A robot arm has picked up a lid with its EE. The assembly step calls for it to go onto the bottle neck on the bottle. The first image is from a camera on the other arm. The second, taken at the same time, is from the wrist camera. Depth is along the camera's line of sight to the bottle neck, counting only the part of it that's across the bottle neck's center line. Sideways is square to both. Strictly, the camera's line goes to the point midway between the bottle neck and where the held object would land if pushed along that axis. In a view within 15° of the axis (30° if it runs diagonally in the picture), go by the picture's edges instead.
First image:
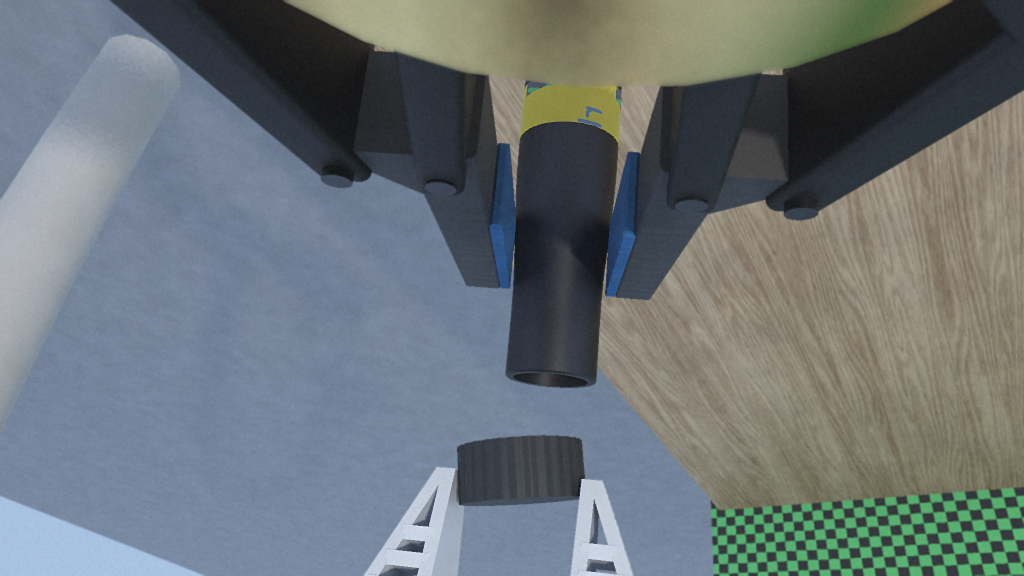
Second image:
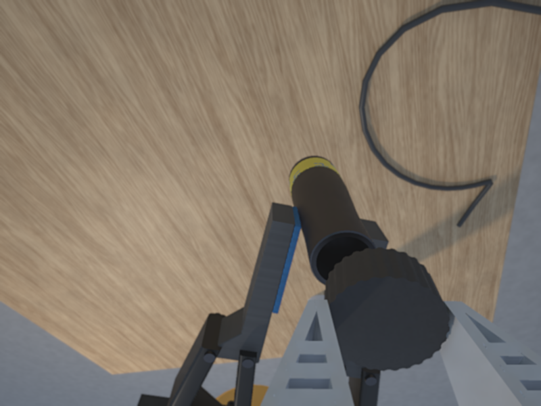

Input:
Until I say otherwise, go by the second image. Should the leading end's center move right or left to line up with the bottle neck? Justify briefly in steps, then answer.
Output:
Leading end at (377,293), bottle neck at (344,261)
Gap along the axis ≈ 14.0 mm
Pushed straight on, it lands at (363,262)
Its miss has a component of 17.3 px right
Scale that way ≈ 3.56 px/mm
Offset = 17.3 / 3.56 = 4.9 mm
Answer: Left

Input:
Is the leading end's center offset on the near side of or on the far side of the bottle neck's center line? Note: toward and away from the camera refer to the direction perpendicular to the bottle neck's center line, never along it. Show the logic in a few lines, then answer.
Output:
The second image: leading end at (377,293), bottle neck at (344,261)
The first image: leading end at (519,444), bottle neck at (550,380)
Let g be the gap along the axis, d the offset away from the second image's camera, and s the offset to the right in the second image
s ≈ 4.9 mm
In the second image it looks 9.8 mm out along the axis: 0.57 g + 0.82 d - 0.03 s = 9.8
In the first image it looks 13.9 mm out along the axis: 0.99 g - 0.13 d + 0.1 s = 13.9
Solving: g = 13.9 mm, d = 2.5 mm
Answer: Far side

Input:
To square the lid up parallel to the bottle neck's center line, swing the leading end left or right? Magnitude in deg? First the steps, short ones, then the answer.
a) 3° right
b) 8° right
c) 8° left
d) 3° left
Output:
Leading end at (377,293)
10 mm back along its center line: (384,321)
If it were straight, that would be at (391,321)
The difference has a component of 6.5 px left
At about 4.61 px/mm, that's 6.5 / 4.61 = 1.4 mm
Its back end leans asin(1.4 / 10) = 8° that way, so its leading end points right
Answer: c
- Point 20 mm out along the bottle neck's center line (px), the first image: (543,476)
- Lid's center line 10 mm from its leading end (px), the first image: (522,493)
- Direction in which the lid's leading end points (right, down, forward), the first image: [-0.06, -0.95, 0.31]
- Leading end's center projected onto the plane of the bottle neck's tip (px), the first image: (525,378)
